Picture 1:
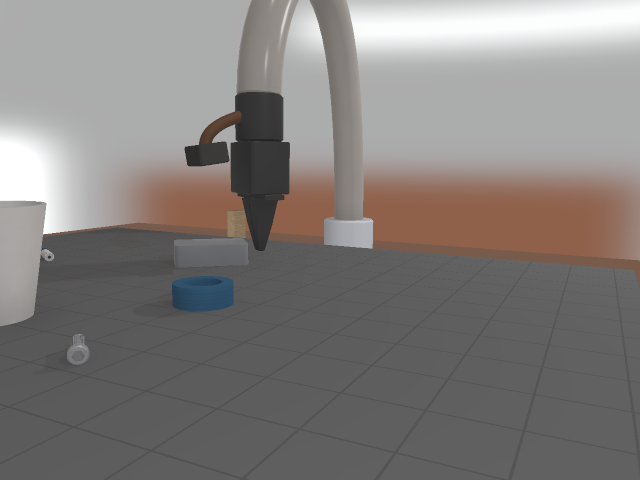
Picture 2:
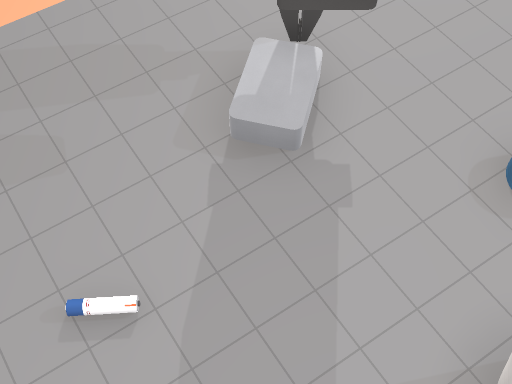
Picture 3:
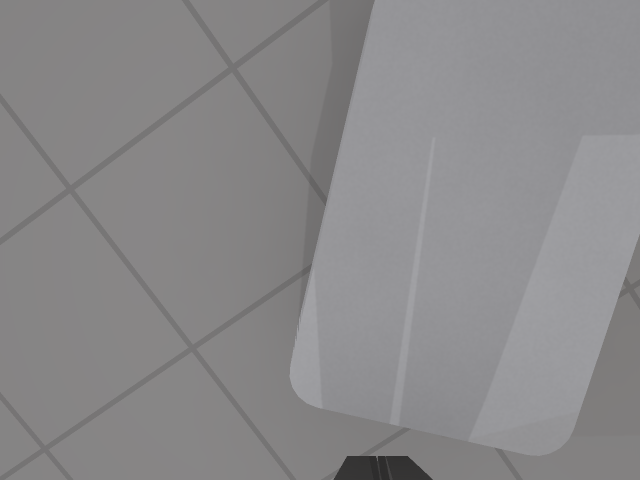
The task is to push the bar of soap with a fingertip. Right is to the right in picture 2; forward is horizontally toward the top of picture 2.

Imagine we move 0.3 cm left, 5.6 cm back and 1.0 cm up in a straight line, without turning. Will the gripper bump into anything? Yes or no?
Yes
